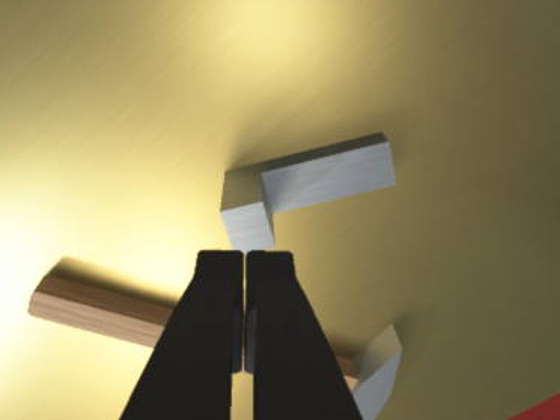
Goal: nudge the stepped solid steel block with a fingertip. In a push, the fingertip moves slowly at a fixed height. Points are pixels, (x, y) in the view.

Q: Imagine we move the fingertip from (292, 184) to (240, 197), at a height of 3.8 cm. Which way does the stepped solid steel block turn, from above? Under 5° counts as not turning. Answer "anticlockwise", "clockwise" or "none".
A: anticlockwise
